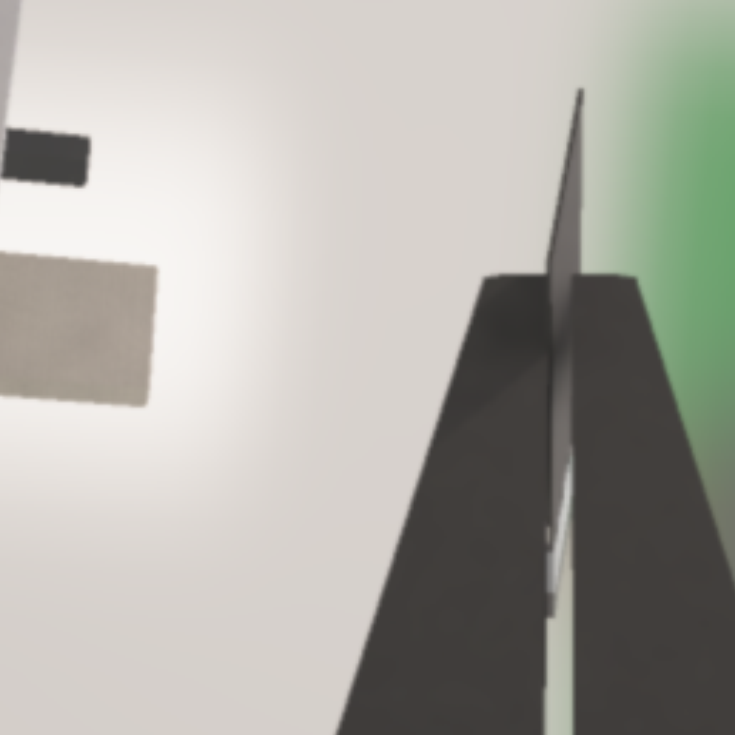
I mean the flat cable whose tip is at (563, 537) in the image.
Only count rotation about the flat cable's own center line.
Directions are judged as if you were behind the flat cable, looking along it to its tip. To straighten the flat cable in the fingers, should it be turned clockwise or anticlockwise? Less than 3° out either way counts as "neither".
anticlockwise
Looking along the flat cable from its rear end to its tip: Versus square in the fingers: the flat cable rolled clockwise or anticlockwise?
clockwise
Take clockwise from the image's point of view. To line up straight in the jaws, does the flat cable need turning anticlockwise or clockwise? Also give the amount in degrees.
anticlockwise, 8°
